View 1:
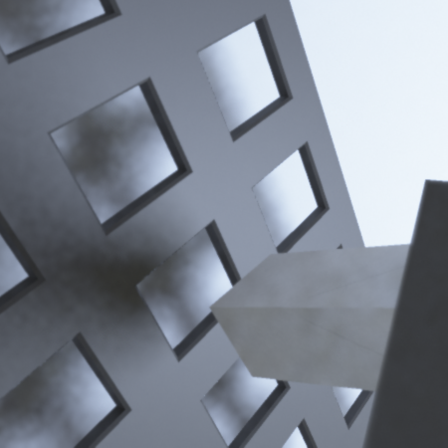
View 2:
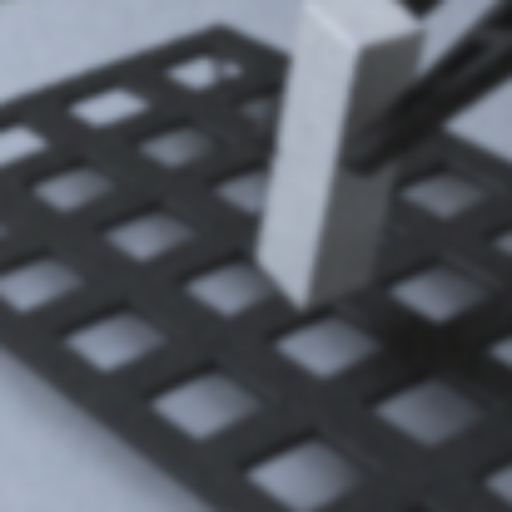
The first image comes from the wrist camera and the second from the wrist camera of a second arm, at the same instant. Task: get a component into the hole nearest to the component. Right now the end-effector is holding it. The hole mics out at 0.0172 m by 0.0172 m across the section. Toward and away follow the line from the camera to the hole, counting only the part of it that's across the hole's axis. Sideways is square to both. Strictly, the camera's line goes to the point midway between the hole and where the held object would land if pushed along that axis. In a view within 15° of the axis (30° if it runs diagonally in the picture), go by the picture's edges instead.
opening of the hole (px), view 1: [196, 289]
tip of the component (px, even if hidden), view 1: [259, 313]
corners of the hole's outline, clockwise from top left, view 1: [138, 286], [213, 223], [244, 292], [179, 358]
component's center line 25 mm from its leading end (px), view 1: [363, 315]
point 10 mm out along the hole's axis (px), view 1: [236, 300]
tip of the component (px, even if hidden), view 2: [311, 274]
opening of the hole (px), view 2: [328, 337]
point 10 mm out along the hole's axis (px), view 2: [327, 292]
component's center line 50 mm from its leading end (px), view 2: [356, 61]
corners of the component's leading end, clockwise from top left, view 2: [261, 263], [320, 241], [362, 286], [303, 308]
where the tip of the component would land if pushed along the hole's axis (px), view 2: [313, 332]
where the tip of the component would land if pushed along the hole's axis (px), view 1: [207, 298]

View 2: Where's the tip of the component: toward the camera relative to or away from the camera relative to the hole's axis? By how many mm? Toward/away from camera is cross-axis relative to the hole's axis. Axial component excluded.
away, 1.8 mm

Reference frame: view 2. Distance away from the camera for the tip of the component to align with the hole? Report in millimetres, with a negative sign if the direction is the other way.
-1.8

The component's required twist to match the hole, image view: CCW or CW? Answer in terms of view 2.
CCW

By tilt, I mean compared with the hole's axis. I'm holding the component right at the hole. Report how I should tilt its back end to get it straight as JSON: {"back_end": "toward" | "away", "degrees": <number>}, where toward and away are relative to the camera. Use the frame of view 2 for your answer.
{"back_end": "away", "degrees": 12}

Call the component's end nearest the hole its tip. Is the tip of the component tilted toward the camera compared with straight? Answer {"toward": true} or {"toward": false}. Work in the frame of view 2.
{"toward": false}

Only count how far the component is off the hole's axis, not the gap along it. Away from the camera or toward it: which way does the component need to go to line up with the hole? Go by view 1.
toward

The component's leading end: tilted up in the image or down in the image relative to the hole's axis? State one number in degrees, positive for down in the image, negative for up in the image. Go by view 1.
+9

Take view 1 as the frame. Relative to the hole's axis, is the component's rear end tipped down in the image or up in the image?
up

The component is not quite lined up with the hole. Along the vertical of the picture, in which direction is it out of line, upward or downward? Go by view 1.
Downward

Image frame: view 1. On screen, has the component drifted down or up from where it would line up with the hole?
Down
